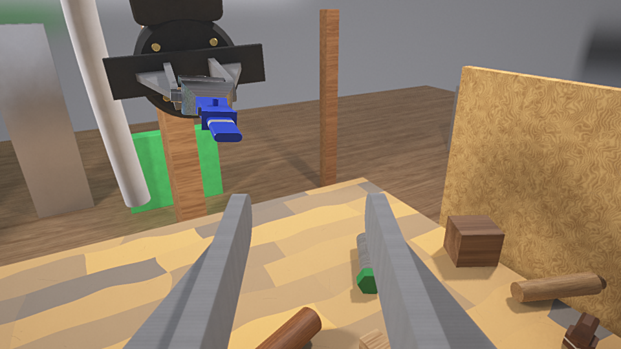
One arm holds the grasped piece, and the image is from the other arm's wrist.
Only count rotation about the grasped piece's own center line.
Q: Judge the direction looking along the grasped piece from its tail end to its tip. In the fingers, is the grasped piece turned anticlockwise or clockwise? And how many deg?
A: anticlockwise, 10.0°
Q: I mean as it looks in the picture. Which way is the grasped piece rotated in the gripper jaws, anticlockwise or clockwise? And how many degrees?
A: clockwise, 10.0°
